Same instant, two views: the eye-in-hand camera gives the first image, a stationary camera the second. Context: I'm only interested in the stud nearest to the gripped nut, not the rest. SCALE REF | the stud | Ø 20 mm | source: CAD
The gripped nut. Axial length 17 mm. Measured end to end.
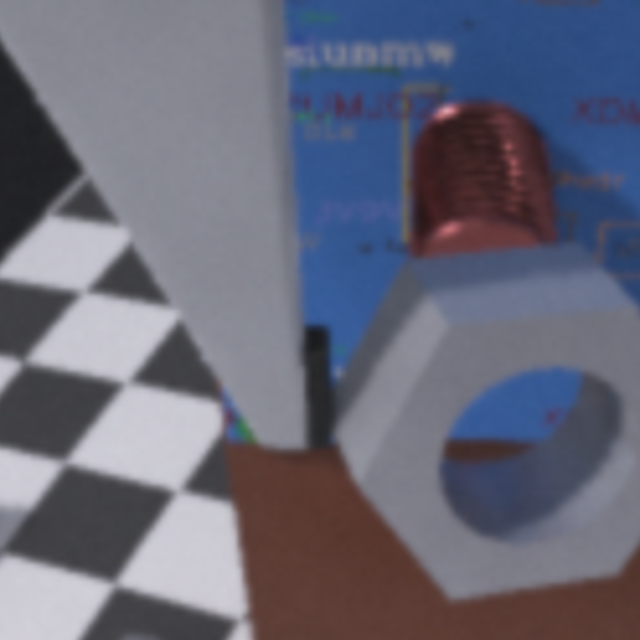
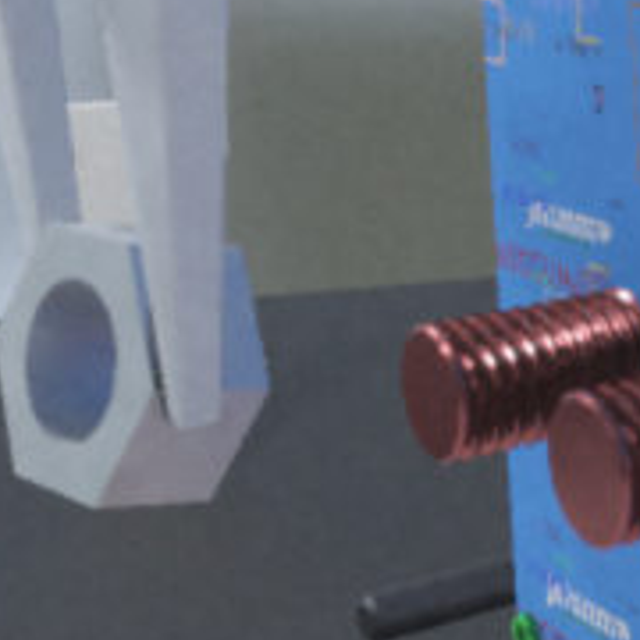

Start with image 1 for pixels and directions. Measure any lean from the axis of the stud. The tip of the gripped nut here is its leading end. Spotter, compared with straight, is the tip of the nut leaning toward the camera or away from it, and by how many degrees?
Away from the camera, 12.0°
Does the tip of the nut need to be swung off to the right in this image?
Yes.
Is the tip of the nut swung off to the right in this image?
No.
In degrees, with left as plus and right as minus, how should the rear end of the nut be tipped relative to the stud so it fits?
+15.2°
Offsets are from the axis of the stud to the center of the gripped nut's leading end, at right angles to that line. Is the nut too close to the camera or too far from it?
Too close
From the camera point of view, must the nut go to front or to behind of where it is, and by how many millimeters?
To behind, 11 mm
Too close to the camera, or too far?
Too close.
